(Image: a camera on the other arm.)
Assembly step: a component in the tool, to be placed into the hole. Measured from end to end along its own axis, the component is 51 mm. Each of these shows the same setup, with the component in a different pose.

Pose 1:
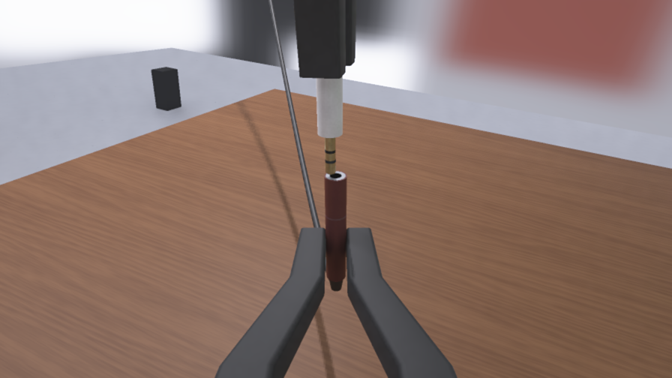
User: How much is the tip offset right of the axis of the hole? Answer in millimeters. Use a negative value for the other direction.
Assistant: -1.7
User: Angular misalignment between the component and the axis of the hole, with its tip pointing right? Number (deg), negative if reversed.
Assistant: 0
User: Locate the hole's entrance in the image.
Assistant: [335, 175]

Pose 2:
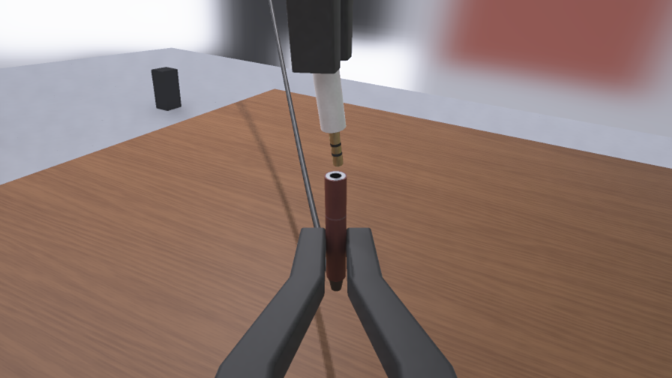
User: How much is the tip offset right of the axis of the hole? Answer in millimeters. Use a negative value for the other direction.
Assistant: +0.9
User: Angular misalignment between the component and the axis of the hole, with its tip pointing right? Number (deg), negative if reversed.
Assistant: +6
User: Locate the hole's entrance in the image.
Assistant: [335, 175]

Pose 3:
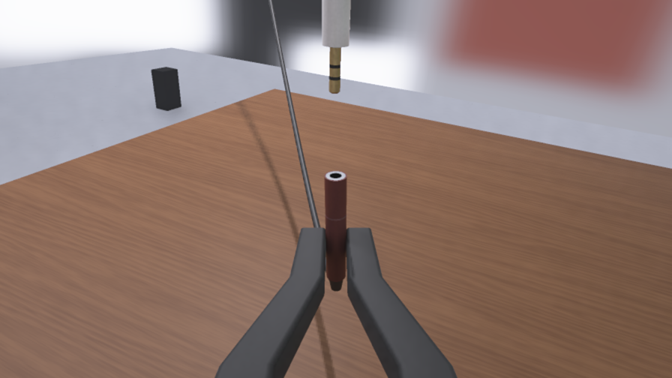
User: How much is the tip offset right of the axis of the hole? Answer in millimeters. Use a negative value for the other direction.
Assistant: -0.2
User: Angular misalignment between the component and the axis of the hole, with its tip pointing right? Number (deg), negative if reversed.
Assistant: -1
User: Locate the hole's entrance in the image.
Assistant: [335, 175]

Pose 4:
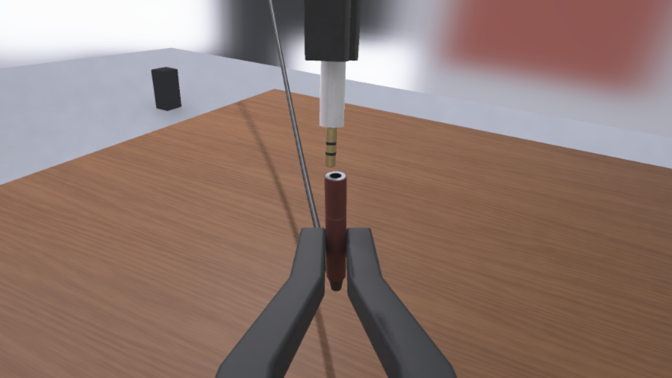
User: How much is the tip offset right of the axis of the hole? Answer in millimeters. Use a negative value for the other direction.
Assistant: -1.7
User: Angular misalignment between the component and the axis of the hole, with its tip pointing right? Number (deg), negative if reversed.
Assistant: -2
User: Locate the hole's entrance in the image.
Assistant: [335, 175]

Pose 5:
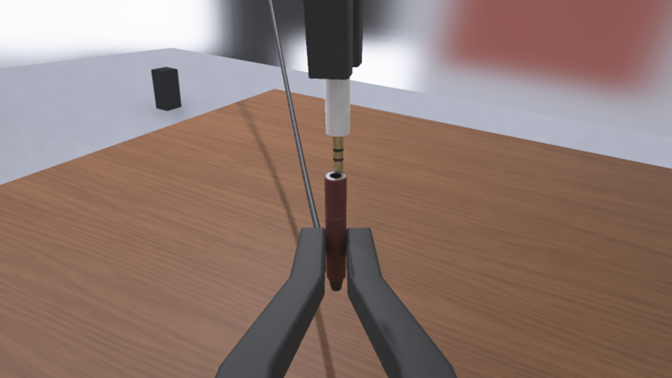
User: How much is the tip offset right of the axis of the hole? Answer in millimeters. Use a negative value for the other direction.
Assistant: +1.0
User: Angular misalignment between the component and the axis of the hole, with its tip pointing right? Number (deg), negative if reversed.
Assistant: +1
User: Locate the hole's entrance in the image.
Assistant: [335, 175]
